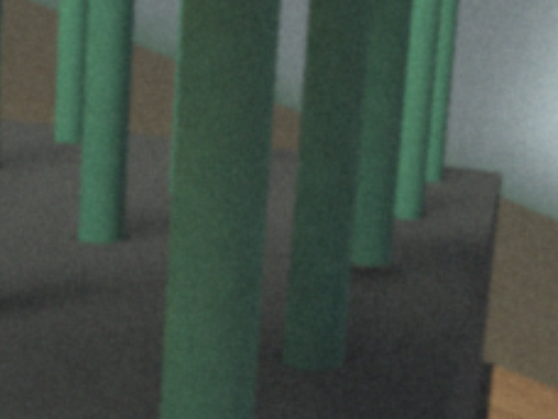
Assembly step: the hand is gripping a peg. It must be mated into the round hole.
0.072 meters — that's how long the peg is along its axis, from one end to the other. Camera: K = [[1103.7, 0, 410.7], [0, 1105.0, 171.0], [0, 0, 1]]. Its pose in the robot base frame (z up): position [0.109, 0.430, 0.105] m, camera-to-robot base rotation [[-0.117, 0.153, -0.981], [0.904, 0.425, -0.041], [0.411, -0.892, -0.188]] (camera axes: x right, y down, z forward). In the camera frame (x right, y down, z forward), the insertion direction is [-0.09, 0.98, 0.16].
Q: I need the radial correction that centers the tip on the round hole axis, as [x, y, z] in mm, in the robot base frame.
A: [-4.6, -0.2, -0.1]
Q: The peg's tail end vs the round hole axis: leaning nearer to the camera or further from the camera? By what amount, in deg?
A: 0°
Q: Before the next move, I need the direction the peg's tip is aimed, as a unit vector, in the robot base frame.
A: [0.00, 0.33, -0.94]
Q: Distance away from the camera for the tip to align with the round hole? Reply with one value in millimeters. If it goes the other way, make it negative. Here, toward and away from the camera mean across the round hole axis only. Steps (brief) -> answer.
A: Tip at (367, 259), round hole at (370, 267)
Gap along the axis ≈ 2.1 mm
Pushed straight in, it lands at (365, 277)
Its miss has a component of 10.6 px nearer to the camera
Scale that way ≈ 2.32 px/mm
Offset = 10.6 / 2.32 = 4.6 mm
Answer: 4.6
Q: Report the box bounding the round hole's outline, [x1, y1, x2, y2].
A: [346, 261, 394, 274]
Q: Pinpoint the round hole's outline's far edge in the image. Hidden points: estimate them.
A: (370, 261)
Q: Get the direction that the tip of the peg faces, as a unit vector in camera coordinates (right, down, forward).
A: [-0.09, 0.98, 0.16]
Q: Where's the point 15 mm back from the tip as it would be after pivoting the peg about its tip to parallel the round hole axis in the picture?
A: (378, 122)
